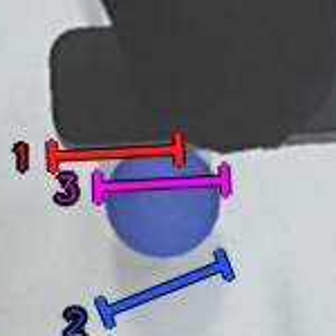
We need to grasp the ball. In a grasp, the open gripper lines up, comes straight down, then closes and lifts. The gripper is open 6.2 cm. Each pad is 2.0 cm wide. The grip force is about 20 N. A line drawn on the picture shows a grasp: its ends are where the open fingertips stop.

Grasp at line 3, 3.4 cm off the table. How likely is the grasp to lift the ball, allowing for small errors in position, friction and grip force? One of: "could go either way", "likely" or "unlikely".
likely
